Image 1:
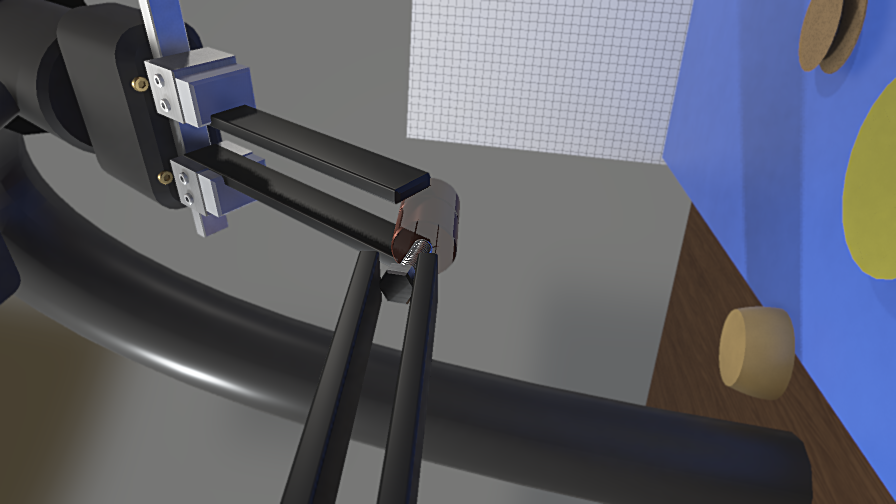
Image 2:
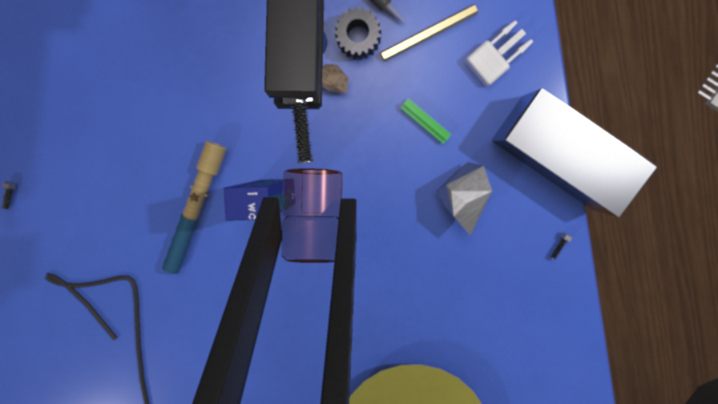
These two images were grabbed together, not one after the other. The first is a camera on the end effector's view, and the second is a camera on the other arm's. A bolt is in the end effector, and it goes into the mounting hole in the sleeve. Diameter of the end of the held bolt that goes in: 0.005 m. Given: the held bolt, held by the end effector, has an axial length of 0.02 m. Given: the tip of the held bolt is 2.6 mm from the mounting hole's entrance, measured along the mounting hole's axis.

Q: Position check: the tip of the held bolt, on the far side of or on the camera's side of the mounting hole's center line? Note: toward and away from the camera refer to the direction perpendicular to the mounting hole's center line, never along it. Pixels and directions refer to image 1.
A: camera's side
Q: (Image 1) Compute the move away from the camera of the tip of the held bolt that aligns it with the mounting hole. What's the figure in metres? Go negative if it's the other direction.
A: 0.002
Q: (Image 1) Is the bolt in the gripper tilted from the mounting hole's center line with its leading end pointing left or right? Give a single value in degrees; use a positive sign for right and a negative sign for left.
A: 12
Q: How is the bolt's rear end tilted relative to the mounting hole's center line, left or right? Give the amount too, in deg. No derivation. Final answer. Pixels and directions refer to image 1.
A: 12° left
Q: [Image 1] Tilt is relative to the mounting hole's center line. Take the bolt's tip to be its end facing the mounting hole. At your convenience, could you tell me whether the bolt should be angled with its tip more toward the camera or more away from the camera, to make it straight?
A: Toward
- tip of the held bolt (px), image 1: [423, 247]
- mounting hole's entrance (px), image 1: [423, 249]
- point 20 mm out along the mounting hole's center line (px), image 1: [416, 299]
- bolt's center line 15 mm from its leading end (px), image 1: [403, 277]
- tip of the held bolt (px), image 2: [305, 162]
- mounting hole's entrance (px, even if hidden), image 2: [313, 171]
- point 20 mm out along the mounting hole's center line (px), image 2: [314, 99]
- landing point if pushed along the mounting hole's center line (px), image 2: [305, 171]
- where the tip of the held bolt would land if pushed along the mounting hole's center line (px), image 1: [424, 242]
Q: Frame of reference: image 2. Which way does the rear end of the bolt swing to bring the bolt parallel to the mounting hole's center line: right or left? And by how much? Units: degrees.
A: 7° right
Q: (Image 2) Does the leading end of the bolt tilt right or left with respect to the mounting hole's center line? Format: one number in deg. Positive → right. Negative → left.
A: 7
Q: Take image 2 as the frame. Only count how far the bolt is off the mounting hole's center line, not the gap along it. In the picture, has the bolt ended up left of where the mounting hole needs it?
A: Yes
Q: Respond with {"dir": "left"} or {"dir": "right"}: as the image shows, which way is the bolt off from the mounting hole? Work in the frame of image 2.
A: {"dir": "left"}
